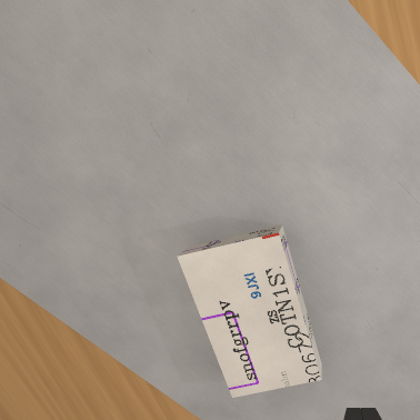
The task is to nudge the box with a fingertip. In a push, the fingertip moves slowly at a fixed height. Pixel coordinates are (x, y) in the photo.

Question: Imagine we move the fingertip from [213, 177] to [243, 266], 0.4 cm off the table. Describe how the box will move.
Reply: It slides along with almost no turn.
